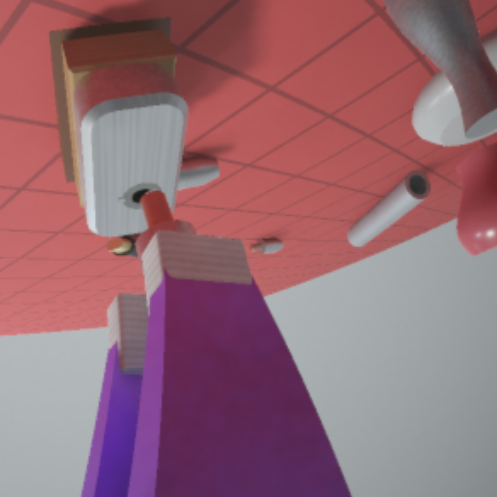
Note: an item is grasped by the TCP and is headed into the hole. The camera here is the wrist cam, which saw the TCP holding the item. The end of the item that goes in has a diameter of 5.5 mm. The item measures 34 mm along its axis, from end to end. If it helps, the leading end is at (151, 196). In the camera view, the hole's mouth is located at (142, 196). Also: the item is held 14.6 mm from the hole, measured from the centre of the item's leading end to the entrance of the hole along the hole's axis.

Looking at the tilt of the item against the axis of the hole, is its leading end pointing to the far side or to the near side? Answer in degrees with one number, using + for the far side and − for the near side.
0
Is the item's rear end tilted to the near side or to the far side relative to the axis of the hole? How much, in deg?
0 degrees
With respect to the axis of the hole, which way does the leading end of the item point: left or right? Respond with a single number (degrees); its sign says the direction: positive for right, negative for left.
0
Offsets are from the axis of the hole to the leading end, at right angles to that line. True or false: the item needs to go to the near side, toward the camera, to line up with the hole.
False
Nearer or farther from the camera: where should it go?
farther
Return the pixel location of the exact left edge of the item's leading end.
(143, 198)
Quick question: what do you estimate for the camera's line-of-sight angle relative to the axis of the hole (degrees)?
53 degrees
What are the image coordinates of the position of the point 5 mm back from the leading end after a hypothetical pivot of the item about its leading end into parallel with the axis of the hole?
(158, 214)
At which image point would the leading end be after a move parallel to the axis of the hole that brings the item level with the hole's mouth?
(135, 147)
